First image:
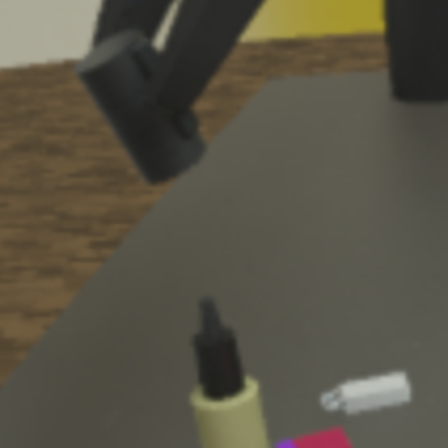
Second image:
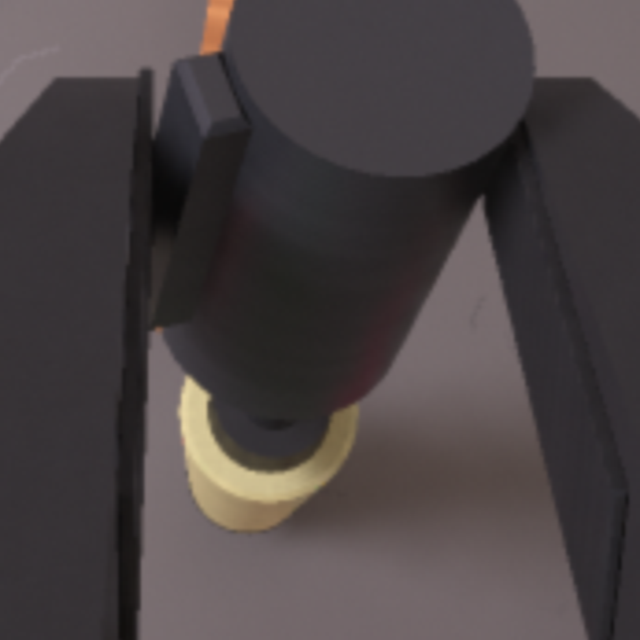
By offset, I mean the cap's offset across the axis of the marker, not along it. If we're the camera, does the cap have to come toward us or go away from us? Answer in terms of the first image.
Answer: away from us
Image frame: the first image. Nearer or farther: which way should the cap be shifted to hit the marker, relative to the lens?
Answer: Farther
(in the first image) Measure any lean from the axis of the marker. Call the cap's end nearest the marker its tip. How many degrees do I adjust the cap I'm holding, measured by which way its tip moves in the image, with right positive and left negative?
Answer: -21°
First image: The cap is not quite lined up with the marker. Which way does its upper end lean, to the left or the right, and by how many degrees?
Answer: To the left, 21°
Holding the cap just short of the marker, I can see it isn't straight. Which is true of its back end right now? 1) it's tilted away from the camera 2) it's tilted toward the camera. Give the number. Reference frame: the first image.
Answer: 2
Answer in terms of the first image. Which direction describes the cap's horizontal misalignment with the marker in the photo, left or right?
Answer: Left
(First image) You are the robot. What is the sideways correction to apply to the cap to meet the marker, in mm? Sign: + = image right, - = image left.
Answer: +1 mm
